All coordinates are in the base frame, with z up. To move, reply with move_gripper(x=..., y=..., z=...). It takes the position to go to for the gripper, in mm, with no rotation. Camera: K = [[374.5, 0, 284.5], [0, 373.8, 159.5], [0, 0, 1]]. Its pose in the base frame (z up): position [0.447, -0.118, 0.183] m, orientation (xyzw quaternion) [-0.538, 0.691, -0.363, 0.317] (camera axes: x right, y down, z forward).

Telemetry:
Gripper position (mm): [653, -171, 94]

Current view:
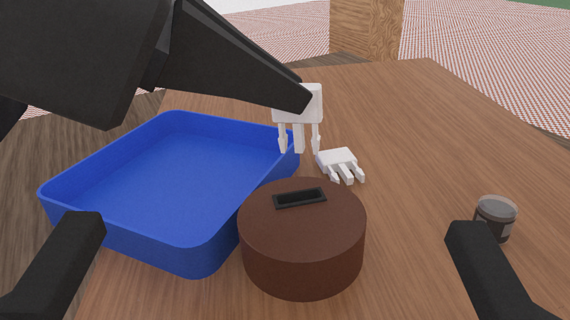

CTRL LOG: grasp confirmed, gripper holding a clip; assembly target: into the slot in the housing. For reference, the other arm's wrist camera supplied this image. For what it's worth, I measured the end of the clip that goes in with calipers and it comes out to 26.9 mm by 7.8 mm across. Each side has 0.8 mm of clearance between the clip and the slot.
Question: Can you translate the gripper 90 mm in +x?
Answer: move_gripper(x=743, y=-171, z=94)

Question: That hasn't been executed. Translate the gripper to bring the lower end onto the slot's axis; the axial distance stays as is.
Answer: move_gripper(x=633, y=-164, z=94)
